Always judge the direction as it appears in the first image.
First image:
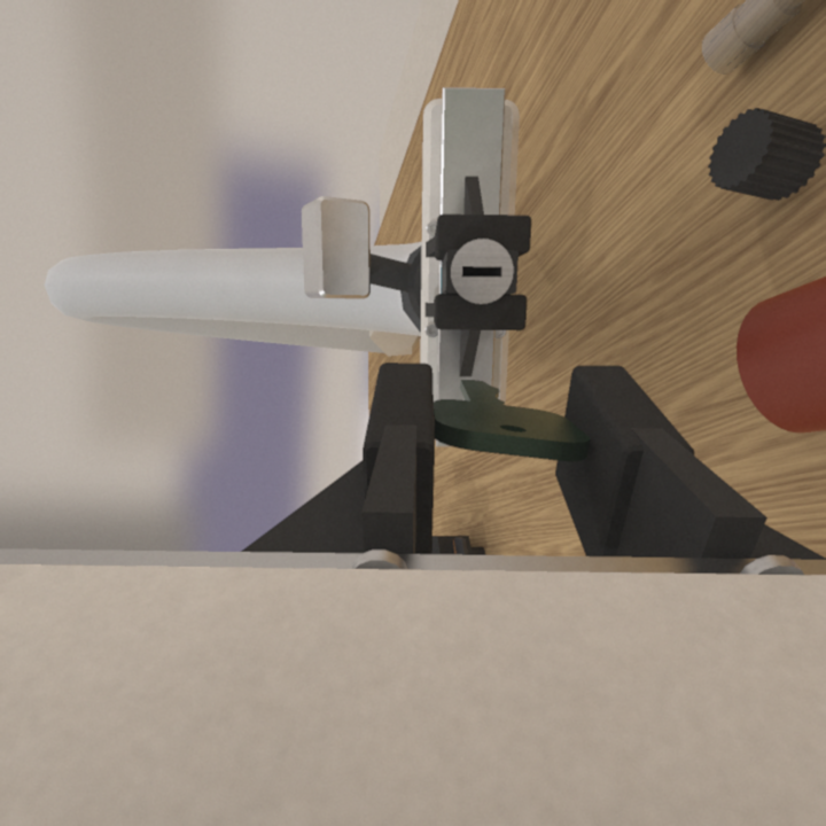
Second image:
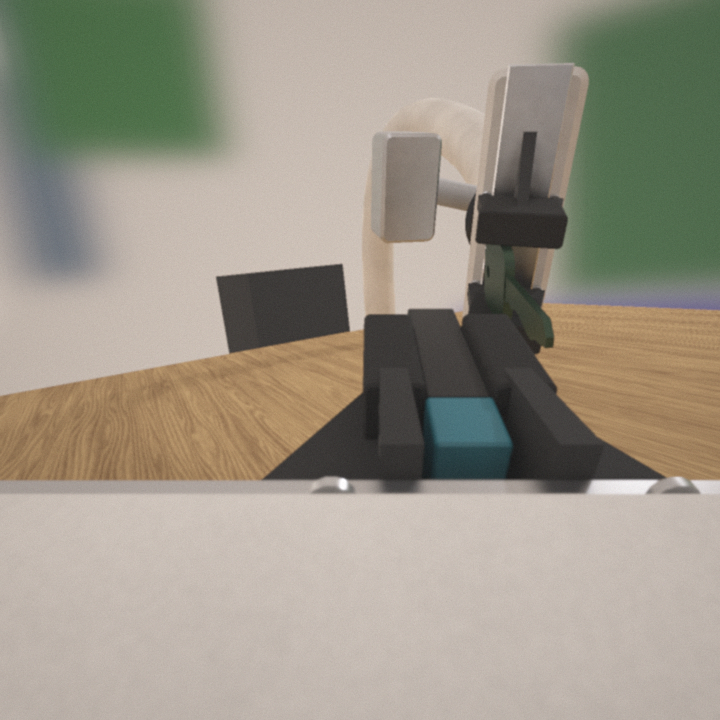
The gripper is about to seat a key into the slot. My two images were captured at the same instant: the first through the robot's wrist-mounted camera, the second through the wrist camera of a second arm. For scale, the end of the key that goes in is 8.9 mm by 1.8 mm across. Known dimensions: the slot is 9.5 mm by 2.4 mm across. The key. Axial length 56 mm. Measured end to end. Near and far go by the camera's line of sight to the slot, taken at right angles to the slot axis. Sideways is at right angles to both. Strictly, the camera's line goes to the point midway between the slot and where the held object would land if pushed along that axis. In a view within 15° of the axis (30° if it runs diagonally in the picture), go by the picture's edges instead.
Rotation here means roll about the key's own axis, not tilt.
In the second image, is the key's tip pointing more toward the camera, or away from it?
toward
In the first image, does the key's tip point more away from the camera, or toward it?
away
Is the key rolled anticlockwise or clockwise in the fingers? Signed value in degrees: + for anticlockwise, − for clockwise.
-6
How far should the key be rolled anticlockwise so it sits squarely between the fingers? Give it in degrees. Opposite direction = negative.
6
